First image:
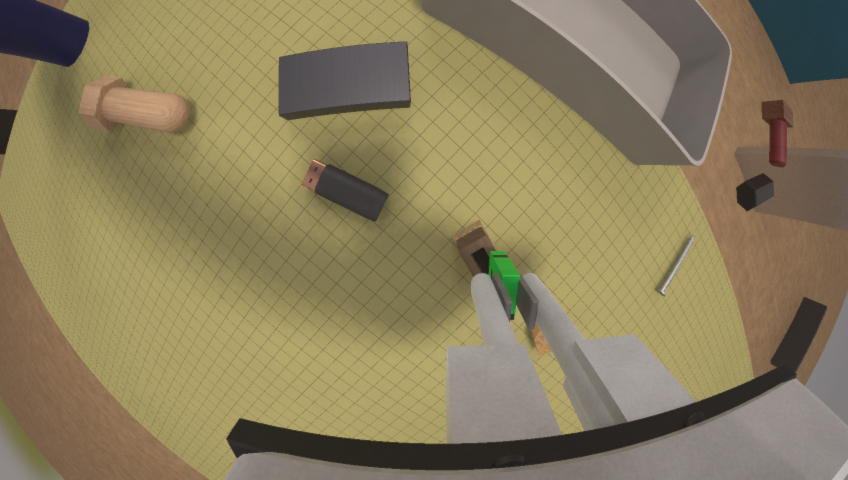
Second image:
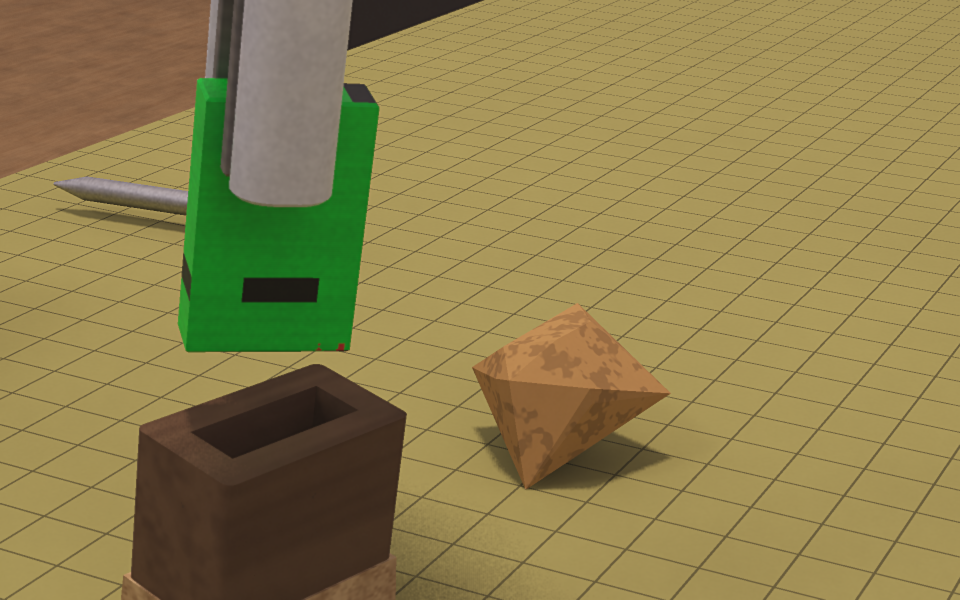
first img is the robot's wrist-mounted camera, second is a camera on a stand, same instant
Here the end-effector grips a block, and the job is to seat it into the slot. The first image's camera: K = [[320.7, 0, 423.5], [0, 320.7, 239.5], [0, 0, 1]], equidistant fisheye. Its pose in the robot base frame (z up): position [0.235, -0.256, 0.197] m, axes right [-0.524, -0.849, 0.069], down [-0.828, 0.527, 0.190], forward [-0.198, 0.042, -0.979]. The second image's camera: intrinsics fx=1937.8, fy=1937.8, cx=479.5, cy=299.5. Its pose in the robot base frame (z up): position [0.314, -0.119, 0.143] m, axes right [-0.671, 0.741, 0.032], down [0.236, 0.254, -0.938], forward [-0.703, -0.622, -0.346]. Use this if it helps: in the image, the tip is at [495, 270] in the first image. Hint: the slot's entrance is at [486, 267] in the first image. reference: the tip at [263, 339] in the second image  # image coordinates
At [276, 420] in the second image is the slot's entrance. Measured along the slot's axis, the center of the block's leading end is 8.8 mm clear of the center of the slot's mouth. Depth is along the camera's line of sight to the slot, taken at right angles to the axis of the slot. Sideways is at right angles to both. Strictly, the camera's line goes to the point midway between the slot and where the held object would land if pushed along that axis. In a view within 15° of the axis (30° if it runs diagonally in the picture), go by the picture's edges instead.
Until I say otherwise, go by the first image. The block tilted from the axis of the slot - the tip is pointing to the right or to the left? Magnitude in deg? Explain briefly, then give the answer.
Tip at [495, 270]
10 mm back along its center line: [499, 278]
If it were straight, that would be at [499, 278]
The difference has a component of 0.3 px to the left
At about 2.35 px/mm, that's 0.3 / 2.35 = 0.1 mm
Its tail end leans asin(0.1 / 10) = 1° that way, so its tip points to the right
Answer: 1° right
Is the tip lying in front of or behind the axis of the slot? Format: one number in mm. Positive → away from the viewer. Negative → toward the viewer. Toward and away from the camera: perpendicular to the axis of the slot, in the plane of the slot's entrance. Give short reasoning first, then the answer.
The first image: tip at [495, 270], slot at [486, 267]
The second image: tip at [263, 339], slot at [276, 420]
Let g be the gap along the axis, d the offset away from the first image's camera, and s the offset to the right in the first image
s ≈ 3.4 mm
In the first image it looks 3.0 mm out along the axis: 0.37 g + 0.93 d - 0.03 s = 3.0
In the second image it looks 8.9 mm out along the axis: 0.87 g + 0.31 d + 0.37 s = 8.9
Solving: g = 8.9 mm, d = -0.2 mm
Answer: -0.2
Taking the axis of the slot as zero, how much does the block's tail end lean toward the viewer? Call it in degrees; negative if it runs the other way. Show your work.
If it were straight, the block would be seen about 23° from end-on
It's seen about 23° from end-on
Its tail end leans 23 - 23 = 0°
Answer: 0
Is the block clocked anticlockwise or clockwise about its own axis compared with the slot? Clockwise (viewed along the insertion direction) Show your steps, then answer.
Across its tip, its midline runs from [488, 270] to [502, 270]
Matched to the slot, that would run from [489, 273] to [502, 266]
So it's rolled about 32° clockwise
Answer: clockwise
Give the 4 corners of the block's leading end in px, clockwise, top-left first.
[490, 250], [504, 250], [501, 288], [487, 288]
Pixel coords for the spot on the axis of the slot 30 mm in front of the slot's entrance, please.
[497, 292]
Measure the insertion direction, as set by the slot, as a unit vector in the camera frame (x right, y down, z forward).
[0.04, -0.25, 0.97]
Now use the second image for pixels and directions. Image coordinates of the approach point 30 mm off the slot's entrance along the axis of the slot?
[298, 175]
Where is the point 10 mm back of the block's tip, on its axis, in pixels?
[271, 259]
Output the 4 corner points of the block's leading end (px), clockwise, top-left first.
[177, 326], [337, 326], [349, 352], [185, 353]
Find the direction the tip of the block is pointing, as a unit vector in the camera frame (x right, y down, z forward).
[-0.14, 0.89, 0.43]
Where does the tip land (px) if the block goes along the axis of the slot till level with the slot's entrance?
[257, 408]
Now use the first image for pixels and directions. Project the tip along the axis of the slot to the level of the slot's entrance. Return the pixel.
[492, 263]
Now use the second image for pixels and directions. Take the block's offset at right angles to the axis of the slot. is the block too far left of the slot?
yes
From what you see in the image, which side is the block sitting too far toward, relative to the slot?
The left
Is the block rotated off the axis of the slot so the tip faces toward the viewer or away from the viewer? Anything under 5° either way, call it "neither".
neither
